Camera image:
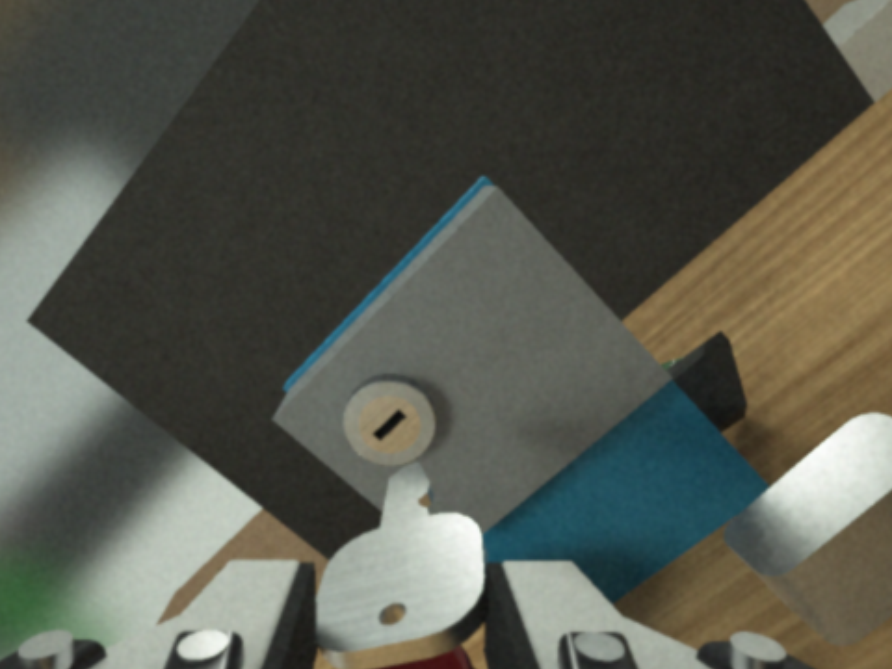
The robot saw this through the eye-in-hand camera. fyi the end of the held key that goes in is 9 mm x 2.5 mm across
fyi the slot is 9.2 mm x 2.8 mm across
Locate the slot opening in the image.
[389, 425]

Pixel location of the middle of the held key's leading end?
[414, 469]

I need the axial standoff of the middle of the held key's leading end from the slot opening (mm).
25.8 mm

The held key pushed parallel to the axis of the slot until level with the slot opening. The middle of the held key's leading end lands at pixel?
[413, 418]

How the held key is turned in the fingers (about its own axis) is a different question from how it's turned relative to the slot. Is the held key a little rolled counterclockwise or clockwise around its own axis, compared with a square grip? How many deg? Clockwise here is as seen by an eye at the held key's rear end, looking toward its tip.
Counterclockwise, 20°

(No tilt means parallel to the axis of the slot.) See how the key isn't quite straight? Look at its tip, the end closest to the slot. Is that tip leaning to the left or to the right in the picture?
Right

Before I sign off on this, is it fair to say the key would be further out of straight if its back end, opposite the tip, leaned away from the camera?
Yes

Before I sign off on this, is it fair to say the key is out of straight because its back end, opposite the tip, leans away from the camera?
Yes

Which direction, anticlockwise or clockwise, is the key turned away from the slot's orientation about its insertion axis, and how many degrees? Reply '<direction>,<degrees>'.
clockwise,26

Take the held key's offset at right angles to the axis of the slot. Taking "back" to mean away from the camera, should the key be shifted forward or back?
back
